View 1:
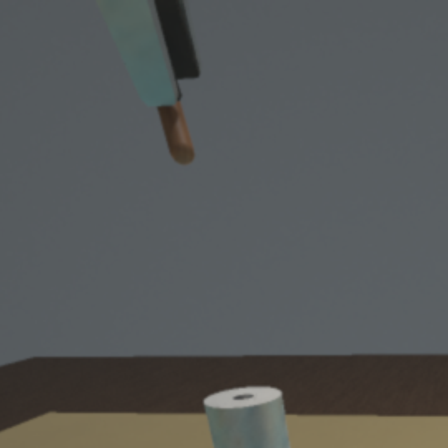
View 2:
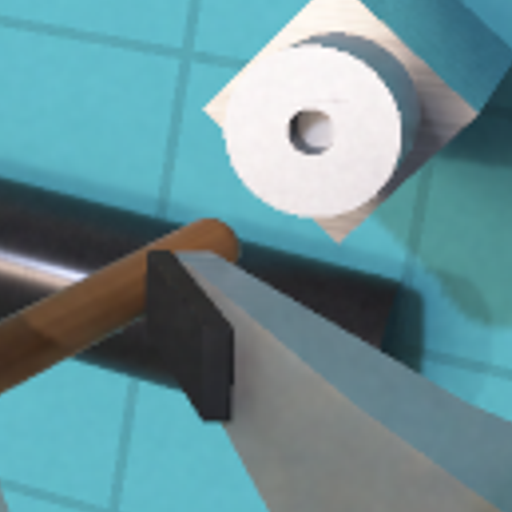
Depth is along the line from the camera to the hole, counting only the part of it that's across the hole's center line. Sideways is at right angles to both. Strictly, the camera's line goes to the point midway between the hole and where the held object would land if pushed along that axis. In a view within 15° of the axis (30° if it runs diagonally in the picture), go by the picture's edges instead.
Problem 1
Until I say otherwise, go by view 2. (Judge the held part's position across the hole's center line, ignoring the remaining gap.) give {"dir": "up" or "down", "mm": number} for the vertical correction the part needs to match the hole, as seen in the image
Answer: {"dir": "up", "mm": 2}
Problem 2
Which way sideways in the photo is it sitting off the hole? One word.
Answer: right
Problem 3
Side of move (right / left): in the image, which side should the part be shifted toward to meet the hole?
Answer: Left
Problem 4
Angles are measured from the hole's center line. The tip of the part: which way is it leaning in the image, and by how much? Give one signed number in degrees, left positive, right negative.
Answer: -29.6°
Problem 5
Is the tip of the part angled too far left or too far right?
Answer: Too far right
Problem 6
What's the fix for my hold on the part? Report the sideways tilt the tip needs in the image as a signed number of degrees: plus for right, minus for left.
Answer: -29.6°
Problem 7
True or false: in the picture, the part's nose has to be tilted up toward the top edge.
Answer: False
